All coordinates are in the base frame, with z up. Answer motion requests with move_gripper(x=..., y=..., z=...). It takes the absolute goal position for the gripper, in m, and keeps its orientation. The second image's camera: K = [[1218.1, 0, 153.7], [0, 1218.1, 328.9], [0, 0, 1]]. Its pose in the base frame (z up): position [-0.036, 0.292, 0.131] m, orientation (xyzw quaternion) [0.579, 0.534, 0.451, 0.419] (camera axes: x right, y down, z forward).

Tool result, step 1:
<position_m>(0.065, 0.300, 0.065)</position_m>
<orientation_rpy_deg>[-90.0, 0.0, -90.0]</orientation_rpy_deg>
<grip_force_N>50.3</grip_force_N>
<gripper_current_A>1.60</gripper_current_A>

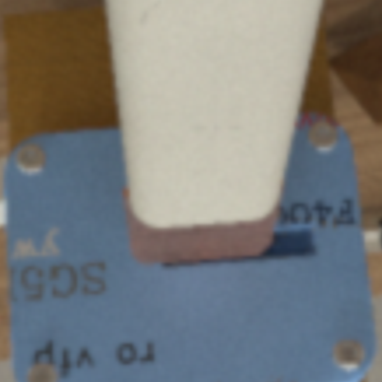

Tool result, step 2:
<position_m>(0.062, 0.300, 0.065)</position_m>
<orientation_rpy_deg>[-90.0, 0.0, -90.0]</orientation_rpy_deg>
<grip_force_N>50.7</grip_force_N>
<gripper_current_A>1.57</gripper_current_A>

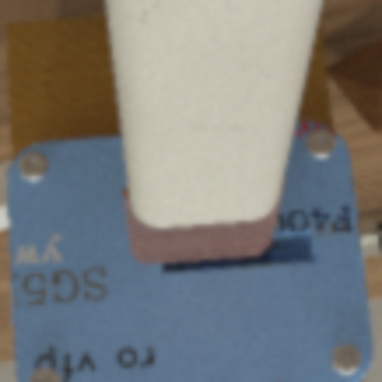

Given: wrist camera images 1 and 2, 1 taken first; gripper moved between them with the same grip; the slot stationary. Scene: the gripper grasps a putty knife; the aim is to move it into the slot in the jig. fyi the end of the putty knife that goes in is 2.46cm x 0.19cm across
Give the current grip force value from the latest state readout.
50.7 N
